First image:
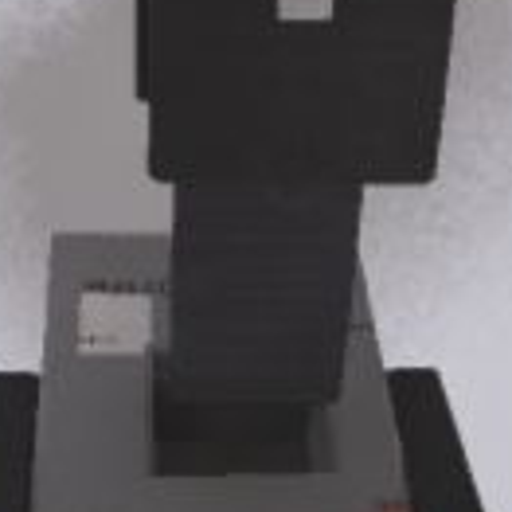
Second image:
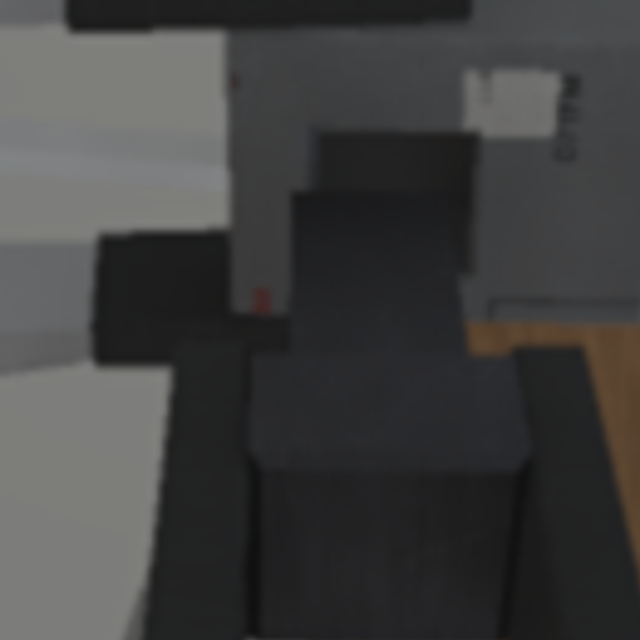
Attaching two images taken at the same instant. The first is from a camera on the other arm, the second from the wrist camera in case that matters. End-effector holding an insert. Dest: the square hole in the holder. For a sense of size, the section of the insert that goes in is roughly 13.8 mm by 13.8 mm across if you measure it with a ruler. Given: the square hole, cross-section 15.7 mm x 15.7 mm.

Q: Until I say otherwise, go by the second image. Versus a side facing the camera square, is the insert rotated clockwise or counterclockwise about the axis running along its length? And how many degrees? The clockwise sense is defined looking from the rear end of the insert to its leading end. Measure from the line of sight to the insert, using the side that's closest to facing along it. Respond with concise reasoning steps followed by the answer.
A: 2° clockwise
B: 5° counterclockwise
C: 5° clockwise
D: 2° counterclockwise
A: Across its leading end, its midline runs from [298, 249] to [432, 251]
Square to the camera, that would run from [298, 254] to [432, 246]
So it's rolled about 5° clockwise
Final answer: C
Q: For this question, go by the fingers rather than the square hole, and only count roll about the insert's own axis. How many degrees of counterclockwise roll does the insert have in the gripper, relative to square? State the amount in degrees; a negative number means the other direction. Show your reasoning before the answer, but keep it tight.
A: Across its leading end, its midline runs from [298, 249] to [432, 251]
Square in the fingers, that would run from [298, 249] to [432, 251]
So it's rolled about 0°
Final answer: 0
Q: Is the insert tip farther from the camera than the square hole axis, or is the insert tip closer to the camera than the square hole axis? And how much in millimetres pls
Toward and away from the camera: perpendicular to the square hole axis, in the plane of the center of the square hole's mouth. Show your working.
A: The second image: leading end at [365, 250], square hole at [389, 205]
The first image: leading end at [250, 357], square hole at [241, 405]
Let g be the gap along the axis, d the offset away from the second image's camera, and s the offset to the right in the second image
s ≈ -1.8 mm
In the second image it looks 4.3 mm out along the axis: 0.51 g + 0.86 d + 0.01 s = 4.3
In the first image it looks 4.2 mm out along the axis: 0.7 g + 0.03 d + 0.72 s = 4.2
Solving: g = 7.8 mm, d = 0.4 mm
Final answer: 0.4 mm farther
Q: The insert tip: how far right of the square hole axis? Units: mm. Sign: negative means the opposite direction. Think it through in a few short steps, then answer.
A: Leading end at [365, 250], square hole at [389, 205]
Gap along the axis ≈ 7.8 mm
Pushed straight in, it lands at [370, 207]
Its miss has a component of 19.0 px left
Scale that way ≈ 10.48 px/mm
Offset = 19.0 / 10.48 = 1.8 mm
Final answer: -1.8
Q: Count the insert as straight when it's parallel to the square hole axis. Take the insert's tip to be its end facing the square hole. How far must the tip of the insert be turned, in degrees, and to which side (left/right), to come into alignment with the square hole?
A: 5 degrees, right
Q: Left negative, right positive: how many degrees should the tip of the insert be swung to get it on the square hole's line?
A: 5°
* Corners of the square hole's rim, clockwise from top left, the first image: [152, 346], [319, 344], [338, 467], [154, 471]
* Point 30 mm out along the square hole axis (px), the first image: [259, 129]
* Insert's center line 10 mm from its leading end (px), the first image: [256, 260]
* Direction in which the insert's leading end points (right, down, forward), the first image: [0.00, 0.92, 0.40]
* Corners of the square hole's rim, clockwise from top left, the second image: [306, 131], [475, 136], [469, 276], [307, 271]
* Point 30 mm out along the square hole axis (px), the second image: [372, 393]
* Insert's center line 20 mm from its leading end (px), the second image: [373, 380]
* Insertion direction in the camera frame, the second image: [0.10, -0.34, 0.93]
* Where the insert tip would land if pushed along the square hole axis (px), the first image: [245, 419]
